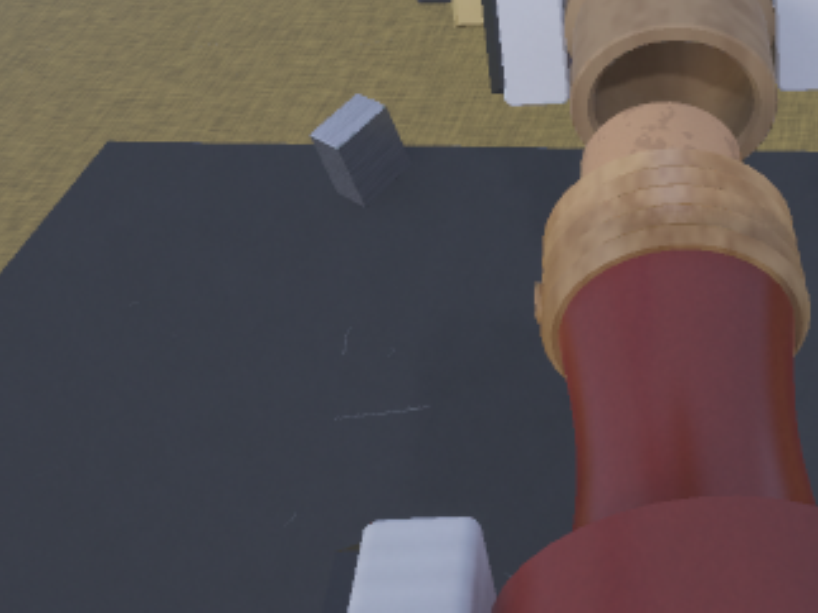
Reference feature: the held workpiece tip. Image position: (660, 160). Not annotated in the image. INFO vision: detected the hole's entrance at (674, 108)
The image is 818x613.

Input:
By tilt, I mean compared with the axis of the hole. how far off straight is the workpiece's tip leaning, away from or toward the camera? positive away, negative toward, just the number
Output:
+2°
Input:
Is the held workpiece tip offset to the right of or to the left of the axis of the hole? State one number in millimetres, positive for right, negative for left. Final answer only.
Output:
-2.1
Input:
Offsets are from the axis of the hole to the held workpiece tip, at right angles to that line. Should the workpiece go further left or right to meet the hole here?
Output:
right
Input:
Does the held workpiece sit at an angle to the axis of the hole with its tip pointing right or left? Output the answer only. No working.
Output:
Left
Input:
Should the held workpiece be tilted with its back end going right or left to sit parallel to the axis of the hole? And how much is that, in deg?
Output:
Left, 2°
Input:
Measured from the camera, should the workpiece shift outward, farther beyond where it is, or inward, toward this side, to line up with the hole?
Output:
Inward
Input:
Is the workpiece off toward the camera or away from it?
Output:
away
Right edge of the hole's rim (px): (754, 104)
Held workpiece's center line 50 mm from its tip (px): (695, 531)
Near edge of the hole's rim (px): (671, 44)
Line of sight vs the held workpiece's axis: 43°
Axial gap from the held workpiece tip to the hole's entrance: 8.5 mm
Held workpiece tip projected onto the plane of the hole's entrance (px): (659, 116)
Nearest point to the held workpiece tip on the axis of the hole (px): (676, 152)
